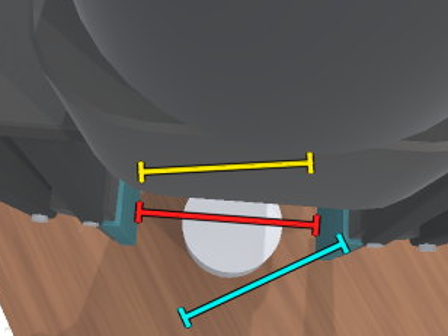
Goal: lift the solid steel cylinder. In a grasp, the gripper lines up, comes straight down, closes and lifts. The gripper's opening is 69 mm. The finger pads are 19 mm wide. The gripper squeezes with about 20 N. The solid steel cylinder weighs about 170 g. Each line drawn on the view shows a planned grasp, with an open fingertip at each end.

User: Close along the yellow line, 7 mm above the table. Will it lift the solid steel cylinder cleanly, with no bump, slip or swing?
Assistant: No.
